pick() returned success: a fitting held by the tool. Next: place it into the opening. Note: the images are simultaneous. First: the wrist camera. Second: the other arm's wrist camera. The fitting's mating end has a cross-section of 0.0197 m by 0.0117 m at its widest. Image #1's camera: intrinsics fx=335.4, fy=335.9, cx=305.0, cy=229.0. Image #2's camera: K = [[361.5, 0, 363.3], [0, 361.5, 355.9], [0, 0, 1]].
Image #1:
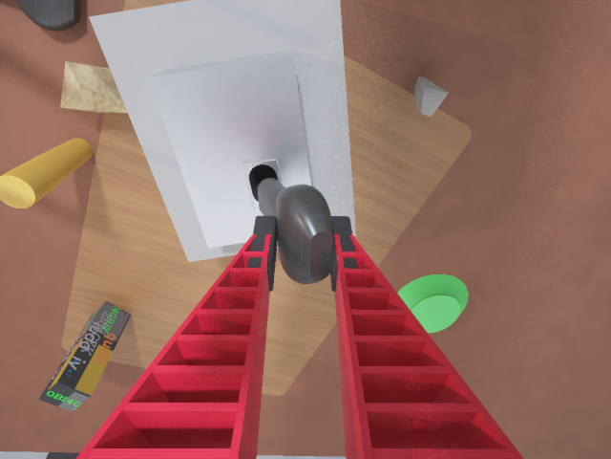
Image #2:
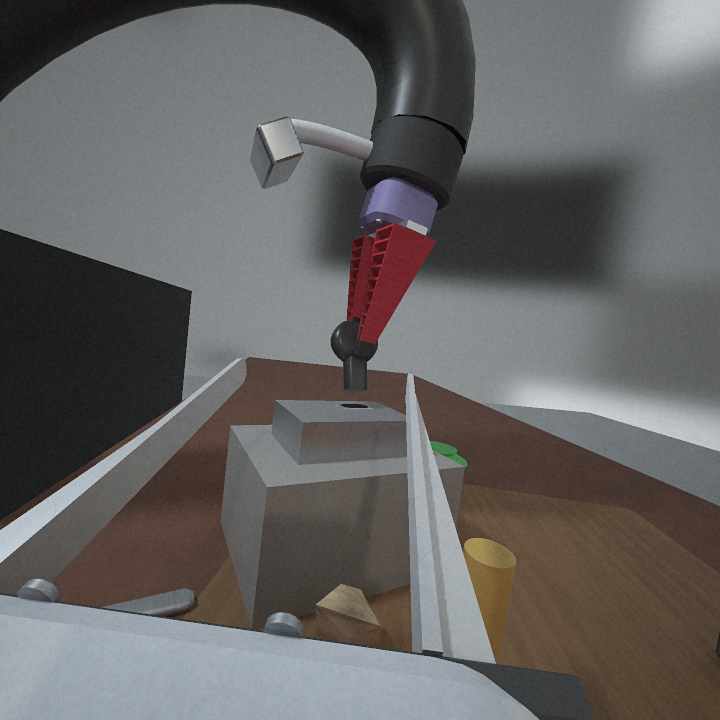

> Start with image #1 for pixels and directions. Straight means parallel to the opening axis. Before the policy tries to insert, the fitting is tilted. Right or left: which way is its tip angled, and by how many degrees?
Left, 20 degrees

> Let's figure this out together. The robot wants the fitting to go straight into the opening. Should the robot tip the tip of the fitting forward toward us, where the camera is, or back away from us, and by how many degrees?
Forward toward us, 4 degrees.

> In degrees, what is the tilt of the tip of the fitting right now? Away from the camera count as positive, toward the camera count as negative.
+4°

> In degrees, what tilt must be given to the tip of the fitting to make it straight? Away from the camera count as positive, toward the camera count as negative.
-4°

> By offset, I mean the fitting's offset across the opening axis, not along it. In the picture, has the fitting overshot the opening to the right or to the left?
It has overshot to the right.

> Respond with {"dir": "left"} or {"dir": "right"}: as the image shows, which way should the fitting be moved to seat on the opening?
{"dir": "left"}

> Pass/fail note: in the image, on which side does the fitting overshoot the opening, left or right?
Right

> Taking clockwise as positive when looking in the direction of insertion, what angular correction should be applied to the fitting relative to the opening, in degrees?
-8°
